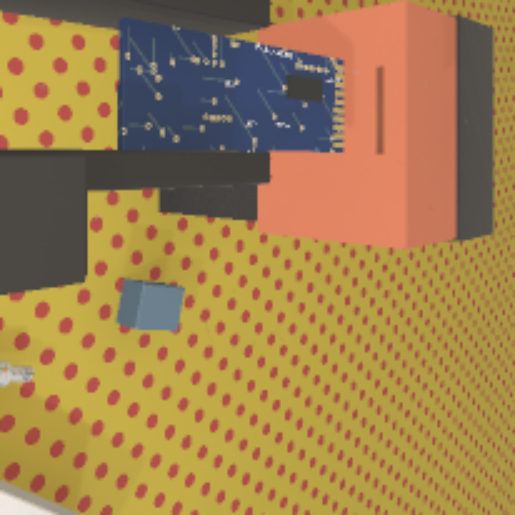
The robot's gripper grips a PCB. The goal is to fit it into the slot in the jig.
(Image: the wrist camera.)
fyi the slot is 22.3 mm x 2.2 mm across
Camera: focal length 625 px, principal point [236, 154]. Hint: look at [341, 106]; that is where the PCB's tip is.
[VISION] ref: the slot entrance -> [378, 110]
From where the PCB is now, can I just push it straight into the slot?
Yes. It's lined up and straight, so guide it straight in.
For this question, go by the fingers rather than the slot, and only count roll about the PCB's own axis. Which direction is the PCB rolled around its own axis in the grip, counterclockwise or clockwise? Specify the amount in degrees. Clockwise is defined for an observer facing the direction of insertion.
0°
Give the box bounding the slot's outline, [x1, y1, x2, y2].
[375, 66, 382, 153]
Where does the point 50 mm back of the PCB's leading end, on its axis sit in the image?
[182, 90]
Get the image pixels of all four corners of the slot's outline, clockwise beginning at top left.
[375, 67], [382, 66], [382, 153], [375, 153]
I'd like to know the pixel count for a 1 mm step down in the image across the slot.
3.9
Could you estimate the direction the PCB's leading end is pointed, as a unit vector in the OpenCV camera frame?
[0.69, 0.00, 0.73]
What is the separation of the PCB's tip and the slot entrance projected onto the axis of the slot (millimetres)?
16.9 mm
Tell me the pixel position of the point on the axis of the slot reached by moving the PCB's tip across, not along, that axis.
[341, 106]
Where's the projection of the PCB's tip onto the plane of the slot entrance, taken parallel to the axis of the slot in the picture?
[378, 110]
